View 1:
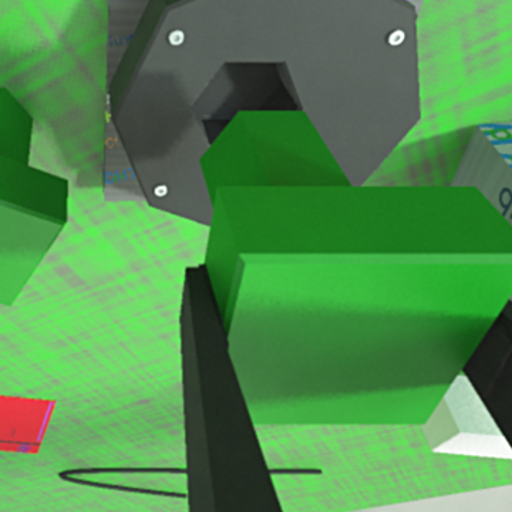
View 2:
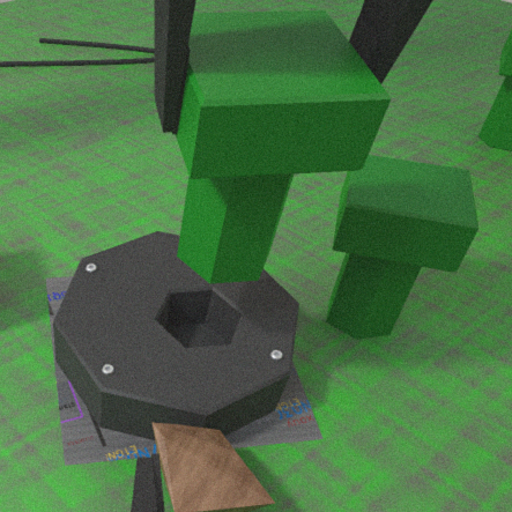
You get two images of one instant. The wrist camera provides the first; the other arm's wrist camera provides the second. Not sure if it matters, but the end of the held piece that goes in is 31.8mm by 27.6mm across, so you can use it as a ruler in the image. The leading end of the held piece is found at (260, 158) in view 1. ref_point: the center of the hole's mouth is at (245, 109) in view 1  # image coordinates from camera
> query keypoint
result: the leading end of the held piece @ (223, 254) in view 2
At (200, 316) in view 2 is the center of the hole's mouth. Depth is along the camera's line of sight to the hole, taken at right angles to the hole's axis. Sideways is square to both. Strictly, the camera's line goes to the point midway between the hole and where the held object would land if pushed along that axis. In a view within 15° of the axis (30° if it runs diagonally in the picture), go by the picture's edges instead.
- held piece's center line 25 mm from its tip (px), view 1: (286, 218)
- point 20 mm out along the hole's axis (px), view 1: (260, 143)
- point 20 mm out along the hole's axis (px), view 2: (208, 275)
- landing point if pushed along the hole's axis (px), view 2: (208, 318)
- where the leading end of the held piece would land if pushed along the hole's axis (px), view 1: (236, 104)
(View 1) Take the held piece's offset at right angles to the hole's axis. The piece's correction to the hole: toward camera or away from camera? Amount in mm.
Away from camera, 2.9 mm.
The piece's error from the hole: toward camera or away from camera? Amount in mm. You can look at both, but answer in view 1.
Toward camera, 2.9 mm.
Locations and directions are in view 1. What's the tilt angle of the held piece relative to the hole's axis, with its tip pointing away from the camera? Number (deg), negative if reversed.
0
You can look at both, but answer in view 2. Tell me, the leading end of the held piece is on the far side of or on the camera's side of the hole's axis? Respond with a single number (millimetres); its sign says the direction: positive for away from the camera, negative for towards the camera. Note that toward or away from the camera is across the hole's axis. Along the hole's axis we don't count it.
-0.5
